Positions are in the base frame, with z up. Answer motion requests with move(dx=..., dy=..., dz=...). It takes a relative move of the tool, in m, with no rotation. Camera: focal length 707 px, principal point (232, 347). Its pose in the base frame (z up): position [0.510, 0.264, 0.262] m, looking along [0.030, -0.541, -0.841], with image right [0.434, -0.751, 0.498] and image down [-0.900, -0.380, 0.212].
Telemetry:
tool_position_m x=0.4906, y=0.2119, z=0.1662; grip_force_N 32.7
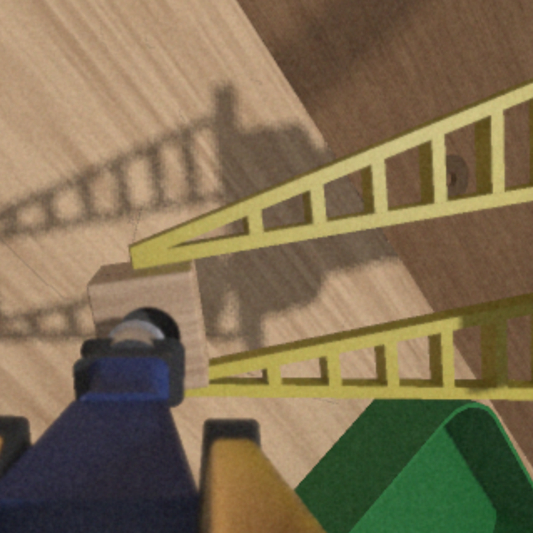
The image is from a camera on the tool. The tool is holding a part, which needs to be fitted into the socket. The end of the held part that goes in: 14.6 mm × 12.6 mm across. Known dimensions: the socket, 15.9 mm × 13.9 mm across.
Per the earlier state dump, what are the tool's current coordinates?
x=0.4906, y=0.2119, z=0.1662
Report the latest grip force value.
32.7 N
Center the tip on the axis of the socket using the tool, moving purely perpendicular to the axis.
move(dx=0.0015, dy=-0.0013, dz=0.0010)
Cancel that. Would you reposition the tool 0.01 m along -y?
move(dx=0.0000, dy=-0.0100, dz=0.0000)
